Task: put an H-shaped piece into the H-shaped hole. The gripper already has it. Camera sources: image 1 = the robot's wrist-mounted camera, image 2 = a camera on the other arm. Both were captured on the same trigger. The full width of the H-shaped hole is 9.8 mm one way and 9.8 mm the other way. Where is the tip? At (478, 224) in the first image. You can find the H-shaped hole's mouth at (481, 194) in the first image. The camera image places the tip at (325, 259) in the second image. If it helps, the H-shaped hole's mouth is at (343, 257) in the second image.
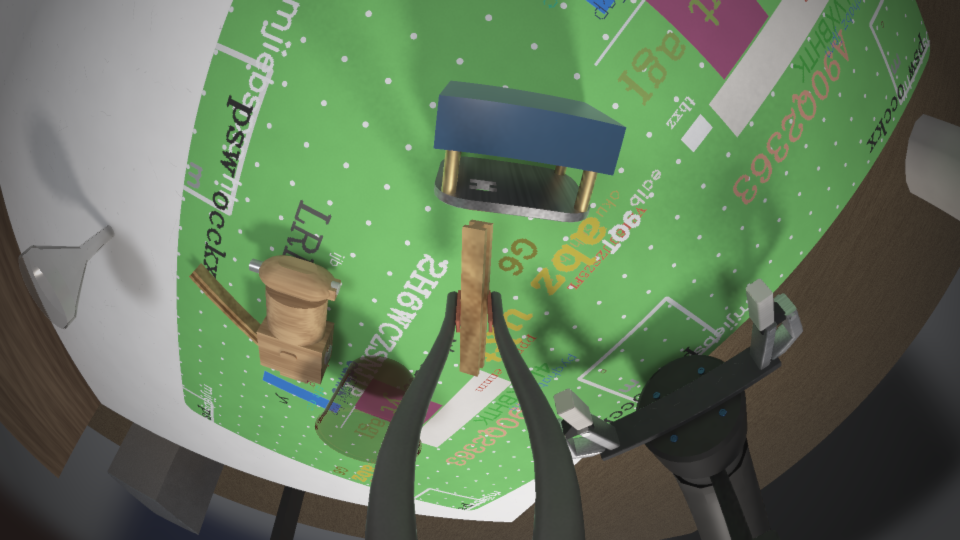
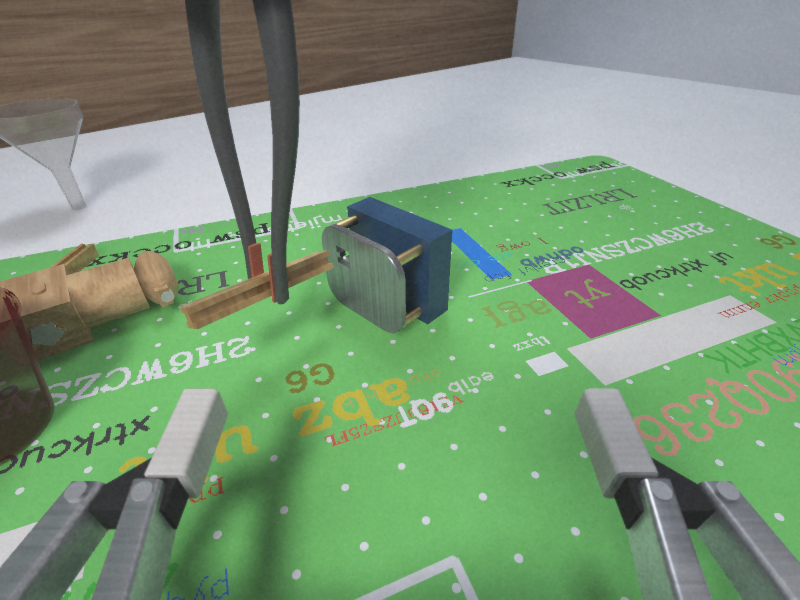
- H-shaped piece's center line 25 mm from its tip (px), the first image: (475, 283)
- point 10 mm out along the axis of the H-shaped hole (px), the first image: (478, 218)
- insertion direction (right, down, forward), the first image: [0.14, -0.83, -0.54]
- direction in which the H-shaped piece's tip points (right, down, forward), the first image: [0.04, -0.90, -0.44]
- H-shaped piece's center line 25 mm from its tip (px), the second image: (284, 276)
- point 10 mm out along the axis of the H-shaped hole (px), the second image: (327, 264)
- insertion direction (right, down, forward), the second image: [0.69, -0.44, 0.57]
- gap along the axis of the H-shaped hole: 10.9 mm
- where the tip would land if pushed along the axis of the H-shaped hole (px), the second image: (342, 251)
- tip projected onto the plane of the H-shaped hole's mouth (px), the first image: (482, 198)
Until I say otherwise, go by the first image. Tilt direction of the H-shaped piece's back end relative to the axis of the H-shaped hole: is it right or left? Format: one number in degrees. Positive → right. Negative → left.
6
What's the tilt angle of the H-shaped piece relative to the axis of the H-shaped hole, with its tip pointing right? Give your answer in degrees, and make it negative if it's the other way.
-6
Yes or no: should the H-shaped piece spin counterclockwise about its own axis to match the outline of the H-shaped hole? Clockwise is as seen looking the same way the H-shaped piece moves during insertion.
no
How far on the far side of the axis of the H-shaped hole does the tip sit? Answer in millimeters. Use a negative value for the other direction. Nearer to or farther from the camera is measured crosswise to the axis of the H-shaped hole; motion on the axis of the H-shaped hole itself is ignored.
-3.6
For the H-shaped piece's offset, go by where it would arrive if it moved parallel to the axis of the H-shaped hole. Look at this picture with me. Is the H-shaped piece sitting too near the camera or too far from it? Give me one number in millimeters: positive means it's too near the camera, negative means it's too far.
+3.6 mm
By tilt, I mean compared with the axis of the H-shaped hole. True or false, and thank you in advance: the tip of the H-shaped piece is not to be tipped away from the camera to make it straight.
True
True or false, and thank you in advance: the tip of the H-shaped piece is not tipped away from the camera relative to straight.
False
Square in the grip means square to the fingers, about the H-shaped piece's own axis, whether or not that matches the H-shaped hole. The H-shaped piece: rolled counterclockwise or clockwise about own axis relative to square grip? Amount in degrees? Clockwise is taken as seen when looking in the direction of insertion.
22° counterclockwise
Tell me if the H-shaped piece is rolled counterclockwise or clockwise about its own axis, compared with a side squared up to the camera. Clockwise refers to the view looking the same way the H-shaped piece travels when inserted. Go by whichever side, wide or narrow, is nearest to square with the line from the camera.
counterclockwise
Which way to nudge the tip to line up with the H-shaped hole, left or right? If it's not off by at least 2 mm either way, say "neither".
neither
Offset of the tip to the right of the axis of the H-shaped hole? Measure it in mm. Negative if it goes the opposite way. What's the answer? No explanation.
0.3
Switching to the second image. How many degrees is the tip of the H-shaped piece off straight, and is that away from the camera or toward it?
8°, away from the camera
